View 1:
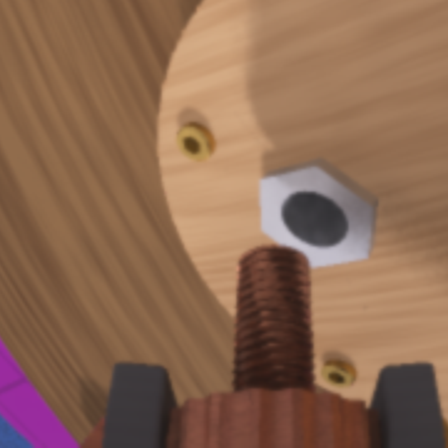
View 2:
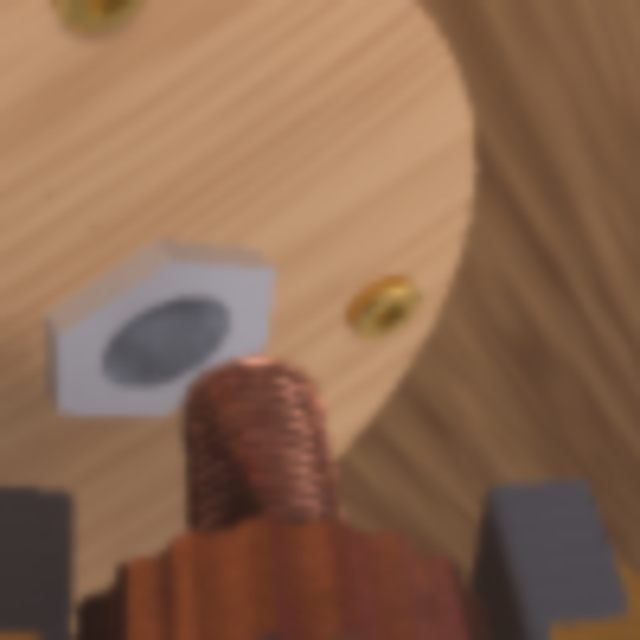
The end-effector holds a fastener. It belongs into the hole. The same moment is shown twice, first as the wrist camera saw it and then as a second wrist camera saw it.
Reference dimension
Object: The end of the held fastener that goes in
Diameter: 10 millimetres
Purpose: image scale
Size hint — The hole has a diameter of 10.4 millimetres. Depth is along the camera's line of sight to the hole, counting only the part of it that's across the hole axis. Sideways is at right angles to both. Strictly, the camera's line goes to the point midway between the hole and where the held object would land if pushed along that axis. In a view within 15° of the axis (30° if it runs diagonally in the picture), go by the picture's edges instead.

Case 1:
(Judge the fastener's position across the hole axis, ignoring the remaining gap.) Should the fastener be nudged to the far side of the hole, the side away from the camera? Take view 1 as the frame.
No
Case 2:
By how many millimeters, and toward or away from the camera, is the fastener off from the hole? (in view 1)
2.7 mm away from the camera.
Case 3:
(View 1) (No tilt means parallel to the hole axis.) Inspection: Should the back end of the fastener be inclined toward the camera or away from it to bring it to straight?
The back end should be inclined 2° toward the camera.
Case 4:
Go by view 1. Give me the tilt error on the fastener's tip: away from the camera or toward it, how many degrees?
Toward the camera, 2°
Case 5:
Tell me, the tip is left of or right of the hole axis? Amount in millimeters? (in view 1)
1.1 mm left
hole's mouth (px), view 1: (314, 220)
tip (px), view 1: (273, 262)
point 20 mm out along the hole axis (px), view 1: (251, 307)
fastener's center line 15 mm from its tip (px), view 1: (273, 356)
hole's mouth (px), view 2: (166, 343)
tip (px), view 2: (252, 403)
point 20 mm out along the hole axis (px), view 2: (300, 538)
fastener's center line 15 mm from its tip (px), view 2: (267, 543)
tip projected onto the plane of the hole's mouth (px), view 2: (194, 319)
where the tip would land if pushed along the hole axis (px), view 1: (300, 226)
